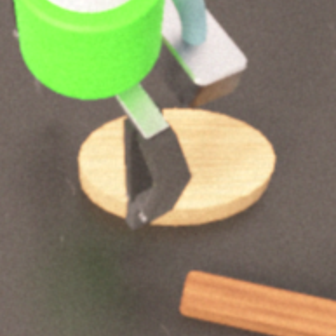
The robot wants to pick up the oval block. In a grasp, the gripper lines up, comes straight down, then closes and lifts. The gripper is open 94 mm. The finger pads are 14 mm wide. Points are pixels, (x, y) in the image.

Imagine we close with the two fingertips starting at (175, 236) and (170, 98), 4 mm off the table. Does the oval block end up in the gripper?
Yes
